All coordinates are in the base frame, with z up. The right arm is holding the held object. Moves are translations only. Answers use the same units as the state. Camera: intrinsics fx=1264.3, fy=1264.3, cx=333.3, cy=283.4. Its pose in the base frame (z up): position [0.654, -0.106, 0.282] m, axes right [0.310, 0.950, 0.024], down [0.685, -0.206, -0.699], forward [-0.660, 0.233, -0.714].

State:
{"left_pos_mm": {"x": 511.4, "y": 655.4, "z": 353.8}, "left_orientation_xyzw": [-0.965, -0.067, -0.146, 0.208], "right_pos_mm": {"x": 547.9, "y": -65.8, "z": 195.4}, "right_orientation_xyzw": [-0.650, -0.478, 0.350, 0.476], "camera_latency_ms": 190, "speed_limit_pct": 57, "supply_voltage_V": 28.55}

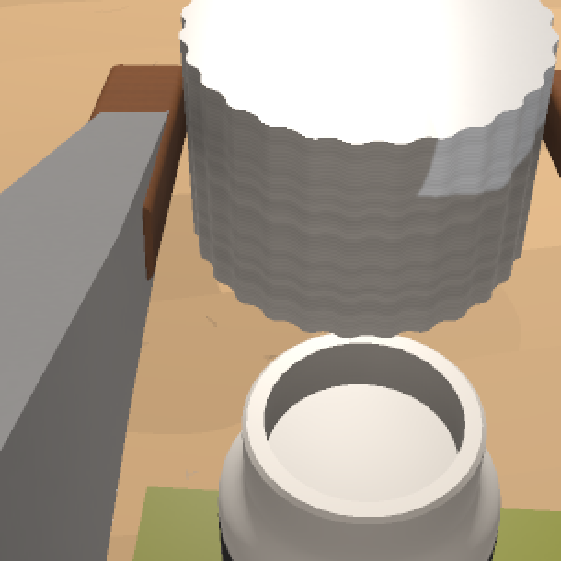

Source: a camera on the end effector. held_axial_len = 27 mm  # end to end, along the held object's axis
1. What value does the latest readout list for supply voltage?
28.55 V
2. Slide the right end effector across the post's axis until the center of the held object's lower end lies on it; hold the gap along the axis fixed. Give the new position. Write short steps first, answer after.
Now at {"x": 547.9, "y": -65.8, "z": 195.4}
Move by {"x": 5.4, "y": 0.2, "z": 0.0}
x: 547.9 + 5.4 = 553.3
y: -65.8 + 0.2 = -65.6
z: 195.4 + 0.0 = 195.4
Final answer: {"x": 553.3, "y": -65.6, "z": 195.4}
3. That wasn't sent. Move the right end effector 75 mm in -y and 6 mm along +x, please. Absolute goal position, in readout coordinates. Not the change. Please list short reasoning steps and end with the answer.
Now at {"x": 547.9, "y": -65.8, "z": 195.4}
Move by {"x": 6.0, "y": -75.0, "z": 0.0}
x: 547.9 + 6.0 = 553.9
y: -65.8 - 75.0 = -140.8
z: 195.4 + 0.0 = 195.4
Final answer: {"x": 553.9, "y": -140.8, "z": 195.4}
